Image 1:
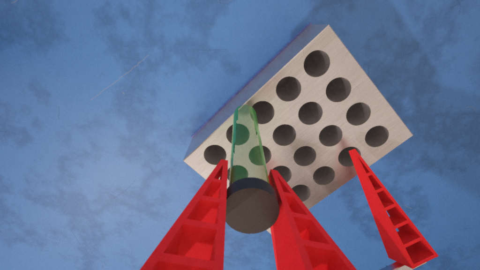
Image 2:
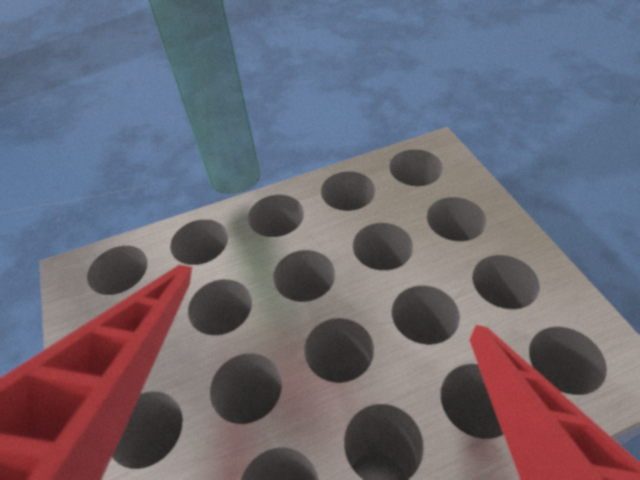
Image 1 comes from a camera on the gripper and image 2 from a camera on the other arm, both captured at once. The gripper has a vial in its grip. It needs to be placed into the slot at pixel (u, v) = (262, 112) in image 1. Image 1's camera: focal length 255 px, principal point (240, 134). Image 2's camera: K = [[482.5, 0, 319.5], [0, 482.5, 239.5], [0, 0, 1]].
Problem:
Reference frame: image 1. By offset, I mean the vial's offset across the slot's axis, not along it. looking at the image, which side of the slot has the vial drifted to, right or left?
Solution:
left

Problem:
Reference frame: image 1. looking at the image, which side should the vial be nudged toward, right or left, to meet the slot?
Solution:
right

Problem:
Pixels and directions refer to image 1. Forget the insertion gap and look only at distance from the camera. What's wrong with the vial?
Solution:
Too close to the camera.
